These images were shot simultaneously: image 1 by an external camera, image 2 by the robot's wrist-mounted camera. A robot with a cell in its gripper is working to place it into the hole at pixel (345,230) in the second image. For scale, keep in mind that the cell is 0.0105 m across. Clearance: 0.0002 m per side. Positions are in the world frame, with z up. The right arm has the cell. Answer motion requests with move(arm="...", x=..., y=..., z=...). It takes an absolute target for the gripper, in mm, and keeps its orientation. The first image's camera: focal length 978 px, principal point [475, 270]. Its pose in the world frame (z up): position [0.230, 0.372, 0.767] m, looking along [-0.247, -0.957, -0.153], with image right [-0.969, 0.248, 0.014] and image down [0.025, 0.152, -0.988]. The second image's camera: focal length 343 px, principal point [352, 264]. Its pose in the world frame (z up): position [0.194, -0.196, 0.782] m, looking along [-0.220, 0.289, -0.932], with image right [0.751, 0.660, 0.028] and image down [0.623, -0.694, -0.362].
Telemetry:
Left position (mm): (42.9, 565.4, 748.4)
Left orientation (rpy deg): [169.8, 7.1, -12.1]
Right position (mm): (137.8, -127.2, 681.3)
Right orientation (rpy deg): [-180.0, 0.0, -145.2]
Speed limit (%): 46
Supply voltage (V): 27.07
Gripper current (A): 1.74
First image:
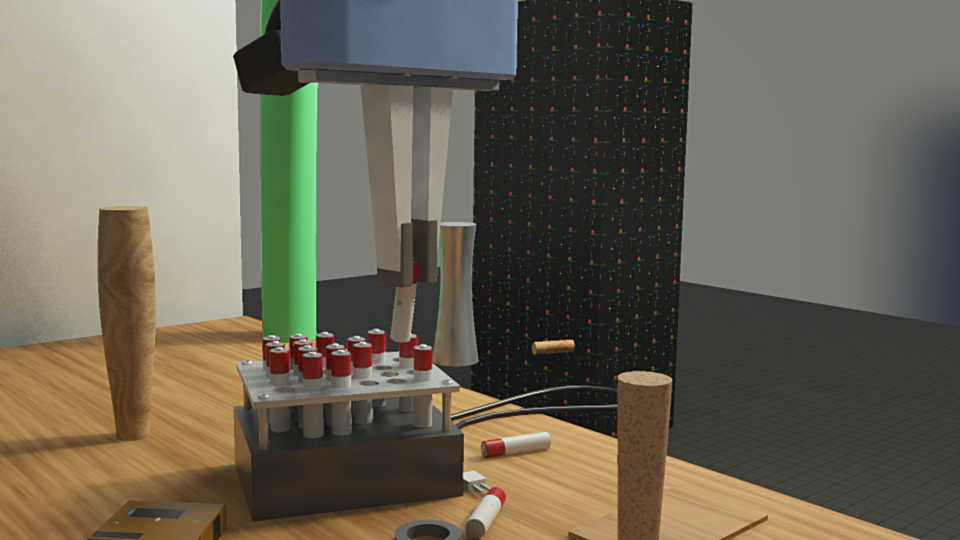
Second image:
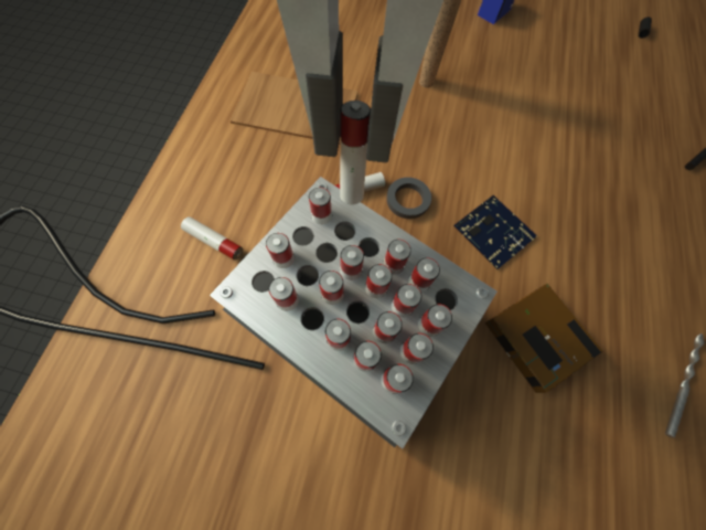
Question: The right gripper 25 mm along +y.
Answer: move(arm="right", x=137.8, y=-102.2, z=681.3)
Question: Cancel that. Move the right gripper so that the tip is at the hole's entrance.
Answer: move(arm="right", x=139.0, y=-132.9, z=656.9)
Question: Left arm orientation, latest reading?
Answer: [169.8, 7.1, -12.1]
